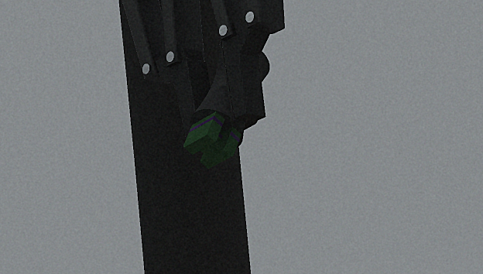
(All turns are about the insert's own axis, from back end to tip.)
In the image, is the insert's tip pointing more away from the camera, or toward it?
Toward
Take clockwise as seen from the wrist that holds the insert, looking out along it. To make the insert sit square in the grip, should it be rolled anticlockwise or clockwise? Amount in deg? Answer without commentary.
Anticlockwise, 5°
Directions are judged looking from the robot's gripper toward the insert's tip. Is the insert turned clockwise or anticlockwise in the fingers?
Clockwise
